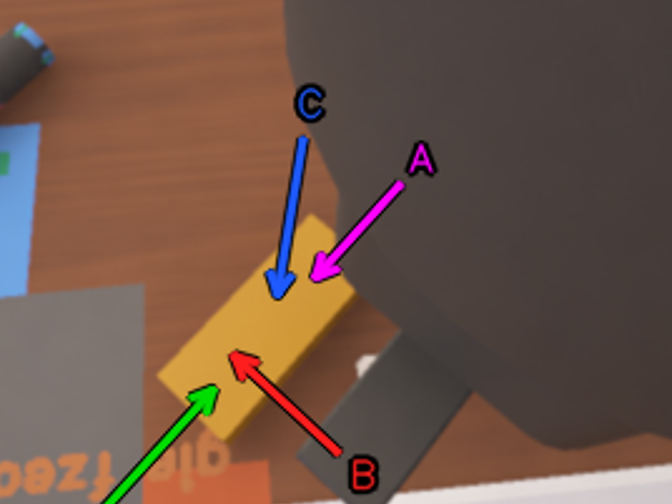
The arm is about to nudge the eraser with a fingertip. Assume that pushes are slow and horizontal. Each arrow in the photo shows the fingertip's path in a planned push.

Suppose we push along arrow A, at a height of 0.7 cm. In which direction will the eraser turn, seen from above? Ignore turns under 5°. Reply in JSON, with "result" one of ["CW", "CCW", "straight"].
{"result": "straight"}
